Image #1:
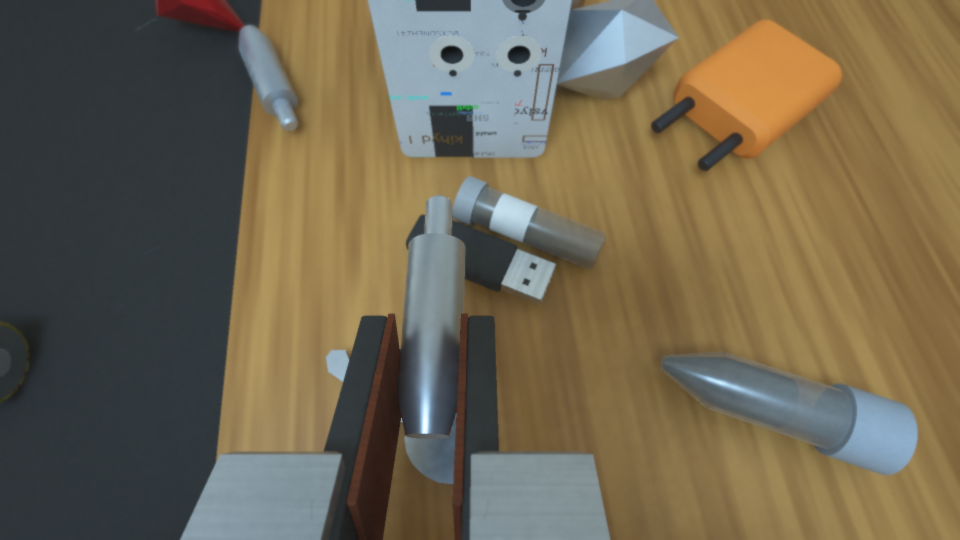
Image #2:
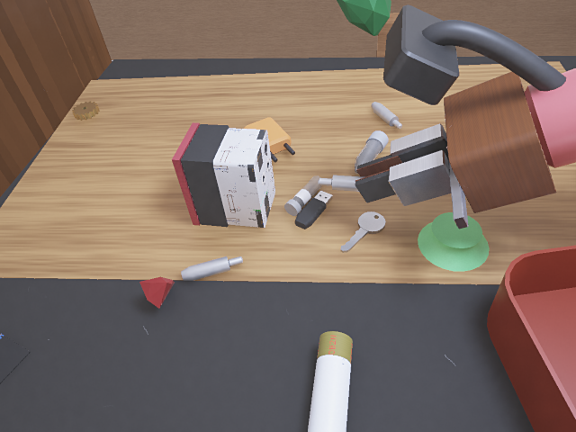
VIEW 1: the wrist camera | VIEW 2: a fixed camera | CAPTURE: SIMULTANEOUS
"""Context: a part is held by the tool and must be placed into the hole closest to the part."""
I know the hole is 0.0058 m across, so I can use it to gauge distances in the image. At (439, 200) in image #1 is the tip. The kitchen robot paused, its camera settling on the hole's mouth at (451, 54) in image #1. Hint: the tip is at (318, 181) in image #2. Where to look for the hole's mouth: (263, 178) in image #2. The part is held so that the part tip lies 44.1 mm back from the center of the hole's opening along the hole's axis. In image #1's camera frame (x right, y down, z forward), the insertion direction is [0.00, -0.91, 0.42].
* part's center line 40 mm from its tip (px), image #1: (429, 394)
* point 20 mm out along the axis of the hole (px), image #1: (449, 117)
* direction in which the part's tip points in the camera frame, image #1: [0.01, -0.90, 0.43]
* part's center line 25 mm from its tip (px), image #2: (351, 183)
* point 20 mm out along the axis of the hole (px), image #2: (288, 180)
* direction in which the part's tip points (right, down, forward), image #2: [-0.97, -0.08, 0.21]
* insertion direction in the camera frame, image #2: [-0.98, -0.08, 0.20]
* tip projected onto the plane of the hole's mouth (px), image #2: (262, 177)
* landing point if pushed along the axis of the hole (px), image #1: (446, 48)
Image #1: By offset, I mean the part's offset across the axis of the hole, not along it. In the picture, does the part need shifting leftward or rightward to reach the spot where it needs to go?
It needs shifting rightward.
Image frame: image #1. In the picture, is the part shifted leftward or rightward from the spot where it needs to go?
It's shifted leftward.
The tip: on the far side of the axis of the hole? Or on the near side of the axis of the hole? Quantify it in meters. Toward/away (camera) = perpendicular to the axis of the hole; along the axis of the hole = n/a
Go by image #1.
near side, 0.002 m
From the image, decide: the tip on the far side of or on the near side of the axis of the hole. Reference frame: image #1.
near side
